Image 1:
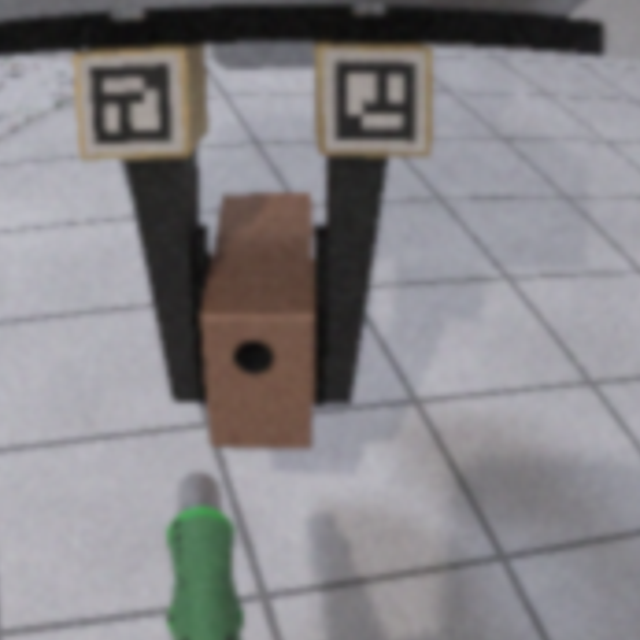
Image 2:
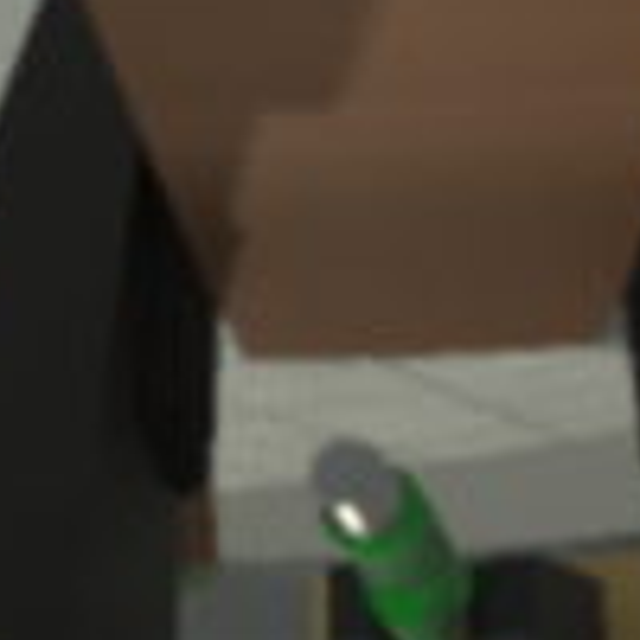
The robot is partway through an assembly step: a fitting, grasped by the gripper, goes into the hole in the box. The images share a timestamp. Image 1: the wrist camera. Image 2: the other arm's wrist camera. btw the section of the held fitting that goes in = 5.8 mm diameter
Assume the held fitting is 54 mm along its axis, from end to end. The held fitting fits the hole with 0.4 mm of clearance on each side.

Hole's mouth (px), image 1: (253, 357)
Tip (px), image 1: (197, 490)
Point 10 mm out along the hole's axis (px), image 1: (250, 392)
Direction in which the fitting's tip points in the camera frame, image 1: [-0.01, -0.54, 0.84]
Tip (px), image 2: (347, 471)
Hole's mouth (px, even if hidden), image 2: (401, 221)
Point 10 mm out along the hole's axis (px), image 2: (405, 274)
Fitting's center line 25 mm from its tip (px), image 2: (401, 553)
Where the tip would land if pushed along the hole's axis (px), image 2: (307, 340)
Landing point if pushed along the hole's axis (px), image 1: (221, 323)
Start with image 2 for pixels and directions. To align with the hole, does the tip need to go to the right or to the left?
Right
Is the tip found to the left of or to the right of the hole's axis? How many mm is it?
Left, 6 mm
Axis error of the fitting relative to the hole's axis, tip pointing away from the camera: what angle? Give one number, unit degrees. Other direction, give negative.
9
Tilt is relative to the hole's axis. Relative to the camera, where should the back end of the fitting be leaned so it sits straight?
Away from the camera
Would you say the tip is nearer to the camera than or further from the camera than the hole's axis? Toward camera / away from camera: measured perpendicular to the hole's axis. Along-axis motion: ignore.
Nearer
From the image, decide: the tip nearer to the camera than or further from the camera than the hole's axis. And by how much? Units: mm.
Nearer, 6 mm
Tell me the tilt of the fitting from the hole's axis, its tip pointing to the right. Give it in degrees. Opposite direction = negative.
-7
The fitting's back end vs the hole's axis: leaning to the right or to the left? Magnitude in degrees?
Right, 7°
